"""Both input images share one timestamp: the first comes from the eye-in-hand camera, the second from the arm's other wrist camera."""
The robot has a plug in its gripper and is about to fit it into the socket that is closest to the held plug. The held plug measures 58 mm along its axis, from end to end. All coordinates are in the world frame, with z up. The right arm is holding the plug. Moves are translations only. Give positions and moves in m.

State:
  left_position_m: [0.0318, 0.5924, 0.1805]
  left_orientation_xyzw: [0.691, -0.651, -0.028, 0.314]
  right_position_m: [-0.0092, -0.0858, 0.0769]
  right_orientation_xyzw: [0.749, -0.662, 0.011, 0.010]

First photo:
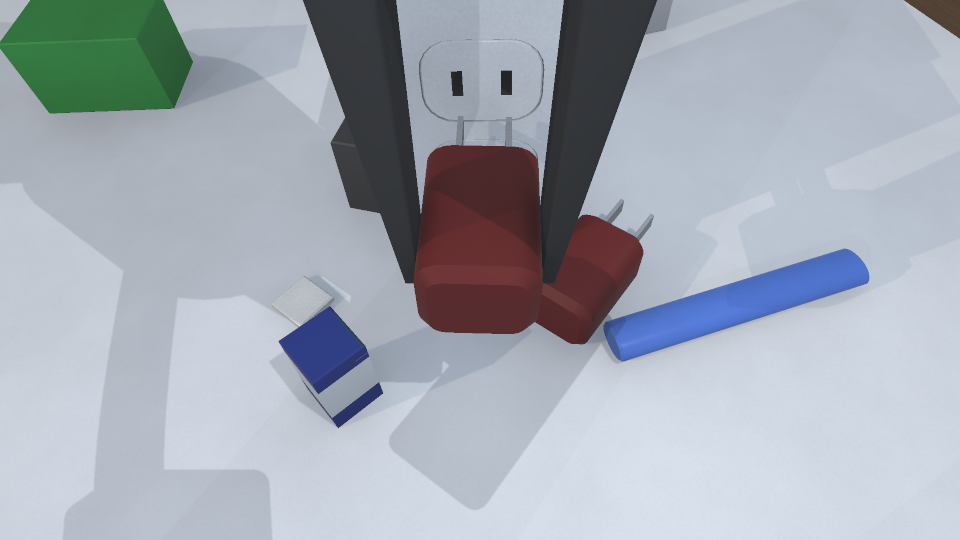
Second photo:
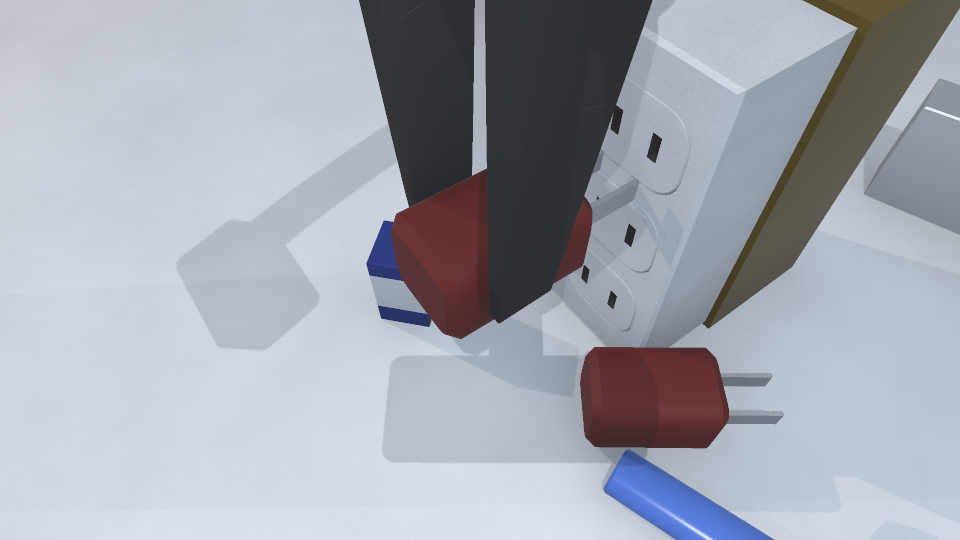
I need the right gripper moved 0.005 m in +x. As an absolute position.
[-0.0042, -0.0858, 0.0769]
